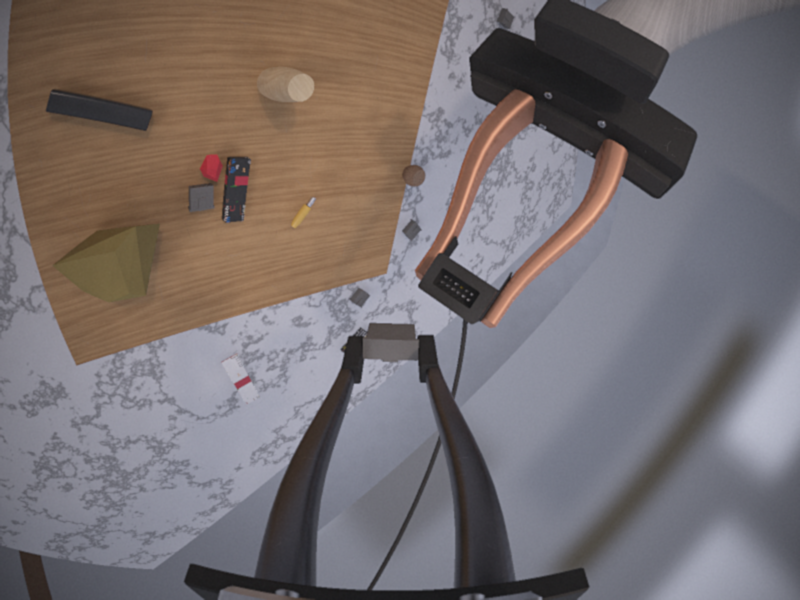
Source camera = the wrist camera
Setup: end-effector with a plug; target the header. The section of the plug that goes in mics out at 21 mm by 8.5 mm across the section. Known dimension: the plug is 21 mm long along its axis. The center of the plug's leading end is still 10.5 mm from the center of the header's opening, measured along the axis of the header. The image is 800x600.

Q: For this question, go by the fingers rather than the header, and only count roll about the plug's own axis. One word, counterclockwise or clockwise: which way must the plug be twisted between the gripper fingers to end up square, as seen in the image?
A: counterclockwise
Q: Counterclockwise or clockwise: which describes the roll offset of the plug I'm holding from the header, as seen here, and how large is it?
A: Counterclockwise, 29°.
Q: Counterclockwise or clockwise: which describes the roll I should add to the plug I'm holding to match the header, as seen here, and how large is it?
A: Clockwise, 29°.
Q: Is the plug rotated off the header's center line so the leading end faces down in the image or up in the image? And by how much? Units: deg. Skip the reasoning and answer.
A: 17° up
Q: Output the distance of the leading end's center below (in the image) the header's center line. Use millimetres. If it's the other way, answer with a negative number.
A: 20.1
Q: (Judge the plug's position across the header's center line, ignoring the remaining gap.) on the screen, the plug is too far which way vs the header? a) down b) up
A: a
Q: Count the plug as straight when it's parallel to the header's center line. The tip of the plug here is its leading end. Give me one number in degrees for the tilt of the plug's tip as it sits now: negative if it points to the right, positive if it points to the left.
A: +18°
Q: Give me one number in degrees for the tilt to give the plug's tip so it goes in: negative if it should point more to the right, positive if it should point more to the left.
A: -18°
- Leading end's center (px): [391, 331]
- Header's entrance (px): [456, 288]
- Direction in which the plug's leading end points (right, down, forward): [0.00, -0.28, 0.96]
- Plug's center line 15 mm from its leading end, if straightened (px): [379, 334]
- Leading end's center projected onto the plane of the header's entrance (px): [399, 330]
